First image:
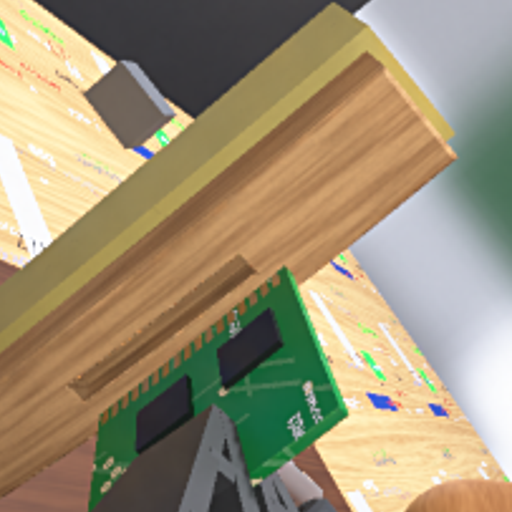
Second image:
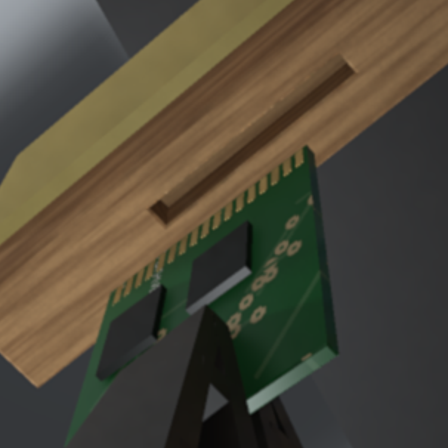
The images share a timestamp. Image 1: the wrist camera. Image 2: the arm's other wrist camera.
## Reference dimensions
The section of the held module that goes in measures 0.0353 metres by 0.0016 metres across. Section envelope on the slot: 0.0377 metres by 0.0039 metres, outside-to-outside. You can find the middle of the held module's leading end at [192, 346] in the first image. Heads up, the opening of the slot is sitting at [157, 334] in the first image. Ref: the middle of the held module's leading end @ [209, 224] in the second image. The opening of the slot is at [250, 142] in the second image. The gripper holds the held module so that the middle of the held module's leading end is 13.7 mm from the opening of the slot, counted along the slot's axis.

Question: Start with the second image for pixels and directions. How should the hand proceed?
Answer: Tilt the held module's tail end 4 degrees to the right and 2 degrees toward the viewer, pivoting on its leading end. Move the held module 6.5 mm to the right and 5.4 mm toward the viewer. Then guide it straight in.
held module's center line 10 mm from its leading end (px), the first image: [195, 382]
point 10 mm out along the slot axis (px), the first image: [152, 366]
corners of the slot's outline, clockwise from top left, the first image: [67, 387], [238, 256], [255, 273], [84, 402]
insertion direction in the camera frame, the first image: [-0.01, -0.21, 0.98]
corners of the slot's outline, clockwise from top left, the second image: [148, 208], [339, 53], [356, 73], [166, 226]
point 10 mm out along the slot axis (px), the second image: [254, 172]
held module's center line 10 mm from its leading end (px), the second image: [203, 269]
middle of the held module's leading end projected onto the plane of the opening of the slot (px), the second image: [209, 177]
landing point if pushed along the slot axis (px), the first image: [195, 303]
